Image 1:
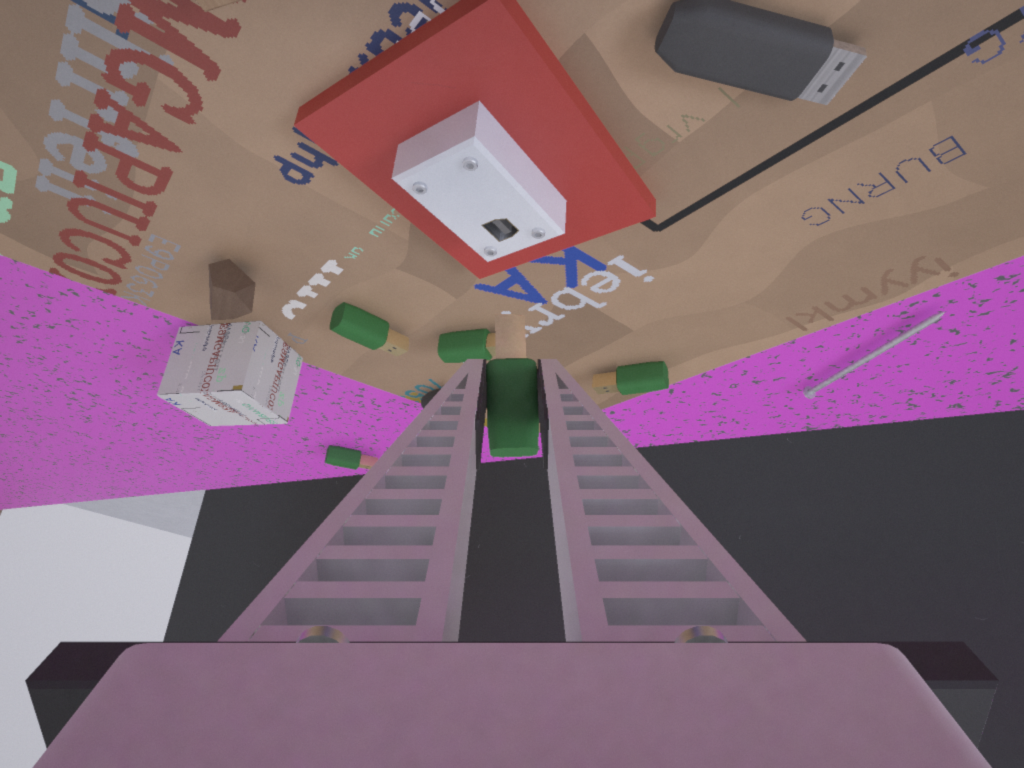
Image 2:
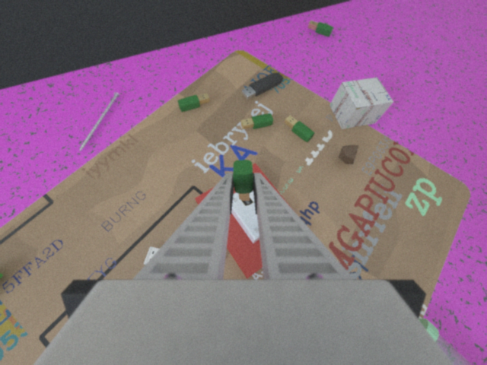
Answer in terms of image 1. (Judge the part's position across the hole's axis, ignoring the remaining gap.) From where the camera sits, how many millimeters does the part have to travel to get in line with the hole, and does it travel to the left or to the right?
4 mm, to the left
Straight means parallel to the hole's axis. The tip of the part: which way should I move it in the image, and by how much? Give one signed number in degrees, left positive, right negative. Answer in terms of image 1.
-6°
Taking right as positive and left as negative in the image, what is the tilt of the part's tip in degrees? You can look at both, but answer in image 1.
-6°
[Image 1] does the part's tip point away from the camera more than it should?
no
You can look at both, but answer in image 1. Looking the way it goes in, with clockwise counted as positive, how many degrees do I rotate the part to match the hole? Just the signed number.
-35
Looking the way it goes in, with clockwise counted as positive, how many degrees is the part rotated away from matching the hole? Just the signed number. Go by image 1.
+35
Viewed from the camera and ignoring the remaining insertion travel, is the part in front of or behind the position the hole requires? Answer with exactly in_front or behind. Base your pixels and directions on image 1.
in_front
